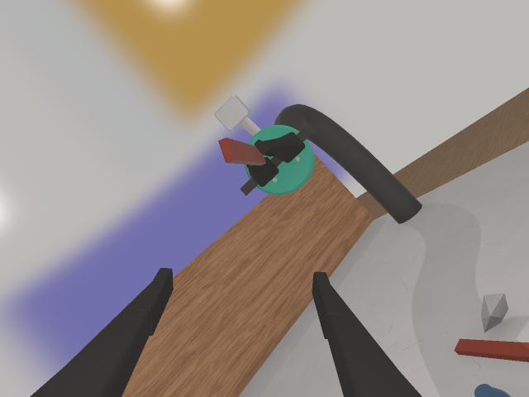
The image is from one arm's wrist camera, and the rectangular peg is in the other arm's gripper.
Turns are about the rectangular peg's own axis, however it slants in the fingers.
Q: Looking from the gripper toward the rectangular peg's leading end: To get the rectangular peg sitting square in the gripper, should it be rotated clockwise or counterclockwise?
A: Clockwise
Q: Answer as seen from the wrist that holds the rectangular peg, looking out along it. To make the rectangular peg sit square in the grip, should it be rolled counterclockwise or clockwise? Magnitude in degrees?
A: Clockwise, 23 degrees
